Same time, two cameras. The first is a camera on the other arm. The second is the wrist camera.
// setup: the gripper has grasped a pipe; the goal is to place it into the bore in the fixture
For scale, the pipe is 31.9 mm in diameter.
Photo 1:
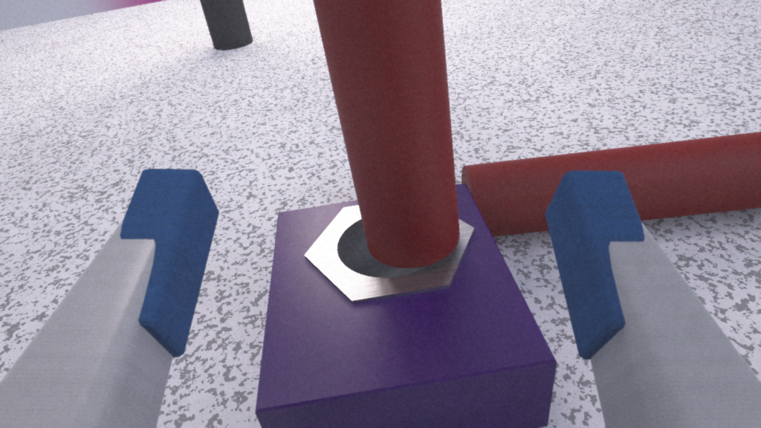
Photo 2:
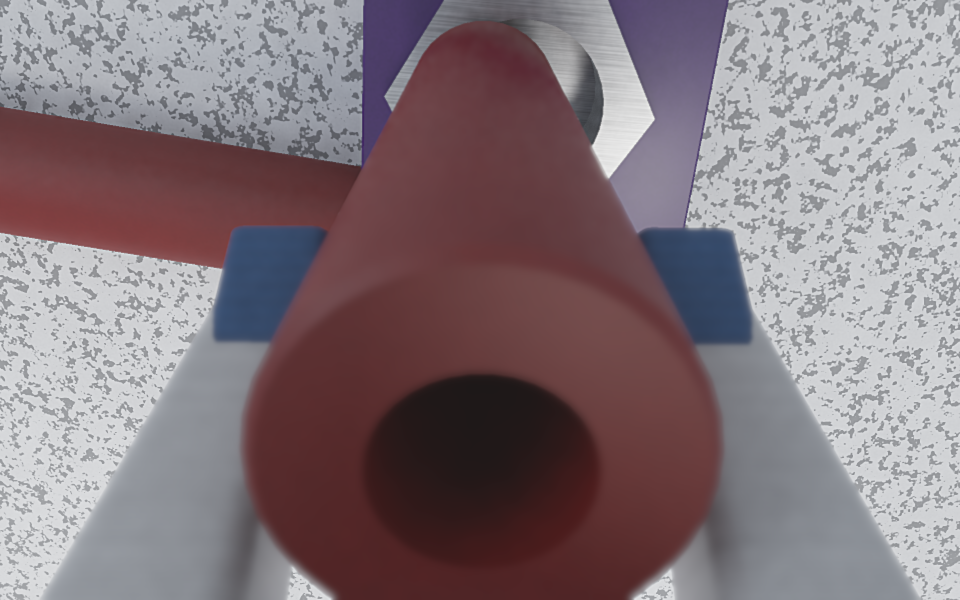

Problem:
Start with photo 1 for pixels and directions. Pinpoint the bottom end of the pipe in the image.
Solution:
(412,236)
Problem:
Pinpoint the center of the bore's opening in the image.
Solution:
(389,241)
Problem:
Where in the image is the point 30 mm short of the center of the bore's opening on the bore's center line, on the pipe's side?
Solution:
(379,166)
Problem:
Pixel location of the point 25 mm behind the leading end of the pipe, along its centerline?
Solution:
(403,174)
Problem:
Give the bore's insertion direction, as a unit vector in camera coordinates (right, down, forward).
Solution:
[0.11, 0.82, 0.56]
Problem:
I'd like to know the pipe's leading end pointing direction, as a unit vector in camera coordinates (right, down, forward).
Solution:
[0.16, 0.81, 0.57]
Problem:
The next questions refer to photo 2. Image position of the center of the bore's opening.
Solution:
(519,107)
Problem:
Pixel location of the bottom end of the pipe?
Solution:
(483,97)
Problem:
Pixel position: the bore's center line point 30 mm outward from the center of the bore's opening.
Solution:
(518,139)
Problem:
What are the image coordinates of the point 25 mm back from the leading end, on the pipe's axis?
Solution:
(483,122)
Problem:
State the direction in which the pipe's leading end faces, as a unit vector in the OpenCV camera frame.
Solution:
[0.00, -0.42, 0.91]
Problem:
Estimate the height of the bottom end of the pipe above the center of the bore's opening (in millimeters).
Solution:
1.7
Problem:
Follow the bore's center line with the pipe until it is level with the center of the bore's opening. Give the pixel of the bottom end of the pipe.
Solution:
(483,96)
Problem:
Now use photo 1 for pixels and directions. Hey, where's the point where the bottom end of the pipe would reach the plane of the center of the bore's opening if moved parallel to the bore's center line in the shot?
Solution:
(413,240)
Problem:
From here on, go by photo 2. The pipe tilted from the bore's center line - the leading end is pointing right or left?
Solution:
Left
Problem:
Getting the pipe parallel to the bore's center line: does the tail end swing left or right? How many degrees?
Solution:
3° left
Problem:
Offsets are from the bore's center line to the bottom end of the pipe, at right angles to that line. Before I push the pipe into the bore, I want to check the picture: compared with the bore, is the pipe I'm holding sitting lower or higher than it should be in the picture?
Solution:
higher
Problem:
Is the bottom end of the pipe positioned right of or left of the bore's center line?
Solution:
Left
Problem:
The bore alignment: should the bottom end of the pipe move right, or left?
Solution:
Right
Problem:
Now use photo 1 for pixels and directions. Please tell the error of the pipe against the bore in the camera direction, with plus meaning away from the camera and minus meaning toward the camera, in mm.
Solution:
-1.2 mm
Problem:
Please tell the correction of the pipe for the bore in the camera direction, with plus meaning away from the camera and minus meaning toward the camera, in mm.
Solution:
+1.2 mm
